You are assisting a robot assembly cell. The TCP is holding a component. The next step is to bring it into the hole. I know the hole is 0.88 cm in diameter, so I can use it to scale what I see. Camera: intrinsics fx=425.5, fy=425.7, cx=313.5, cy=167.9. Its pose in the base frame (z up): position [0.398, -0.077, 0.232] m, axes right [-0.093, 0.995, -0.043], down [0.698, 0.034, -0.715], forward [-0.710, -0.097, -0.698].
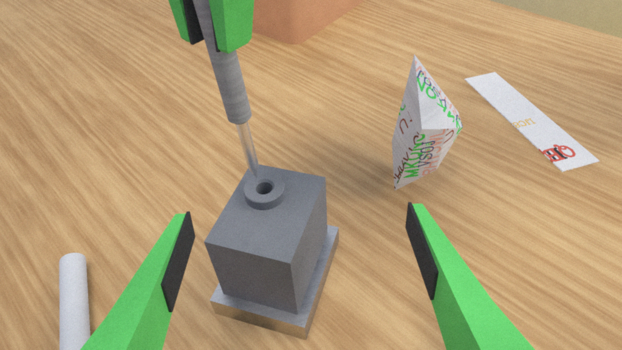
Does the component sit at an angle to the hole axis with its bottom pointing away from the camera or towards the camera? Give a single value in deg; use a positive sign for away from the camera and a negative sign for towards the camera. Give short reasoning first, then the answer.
If it were straight, the component would be seen about 46° from end-on
It's seen about 49° from end-on
Its rear end leans 49 - 46 = 3° away from the camera, so its bottom points towards the camera
Final answer: -3
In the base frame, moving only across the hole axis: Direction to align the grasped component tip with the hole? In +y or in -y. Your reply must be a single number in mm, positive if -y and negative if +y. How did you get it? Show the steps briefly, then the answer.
Move right ≈ 2.9 mm, along [-0.31, 0.95, 0.00]
Move away from the camera ≈ 2.6 mm, along [-0.95, -0.31, 0.00]
y: 2.9 × 0.95 + 2.6 × -0.31 = 1.9 mm
Final answer: -1.9
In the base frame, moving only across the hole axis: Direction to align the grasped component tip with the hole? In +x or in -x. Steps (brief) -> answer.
Move right ≈ 2.9 mm, along [-0.31, 0.95, 0.00]
Move away from the camera ≈ 2.6 mm, along [-0.95, -0.31, 0.00]
x: 2.9 × -0.31 + 2.6 × -0.95 = -3.4 mm
Final answer: -x
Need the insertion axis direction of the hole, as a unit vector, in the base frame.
[0.00, 0.00, -1.00]
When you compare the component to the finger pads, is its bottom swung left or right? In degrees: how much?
right, 4 deg
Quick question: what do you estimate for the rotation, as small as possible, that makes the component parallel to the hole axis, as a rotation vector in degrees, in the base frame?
[-4, 2, 0]
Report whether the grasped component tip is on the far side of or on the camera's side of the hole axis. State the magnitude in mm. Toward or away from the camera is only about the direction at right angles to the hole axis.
camera's side, 2.6 mm
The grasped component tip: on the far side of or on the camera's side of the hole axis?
camera's side
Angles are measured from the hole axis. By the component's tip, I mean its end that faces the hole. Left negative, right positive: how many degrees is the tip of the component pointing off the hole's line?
3°
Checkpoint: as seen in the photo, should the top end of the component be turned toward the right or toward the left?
right
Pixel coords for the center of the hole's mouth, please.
(263, 186)
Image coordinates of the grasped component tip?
(256, 177)
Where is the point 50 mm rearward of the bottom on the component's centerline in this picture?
(233, 91)
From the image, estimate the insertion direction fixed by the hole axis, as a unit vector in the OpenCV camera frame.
[0.04, 0.71, 0.70]
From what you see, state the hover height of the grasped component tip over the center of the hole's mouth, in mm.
10.3 mm
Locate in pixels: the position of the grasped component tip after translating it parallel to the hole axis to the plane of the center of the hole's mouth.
(259, 191)
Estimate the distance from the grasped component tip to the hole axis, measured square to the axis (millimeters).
3.9 mm
